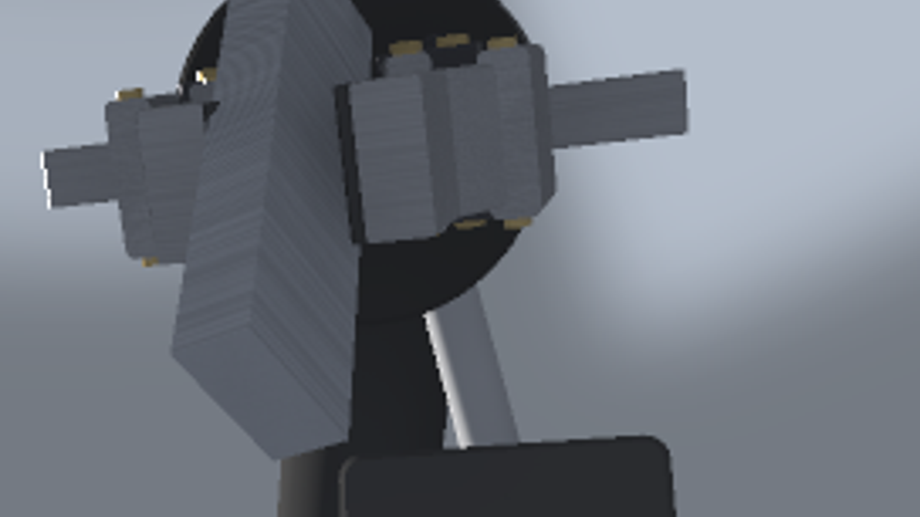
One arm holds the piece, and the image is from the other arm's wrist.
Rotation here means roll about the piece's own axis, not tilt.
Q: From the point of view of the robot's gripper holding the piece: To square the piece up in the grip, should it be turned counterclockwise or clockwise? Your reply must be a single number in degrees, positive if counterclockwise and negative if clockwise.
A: 18
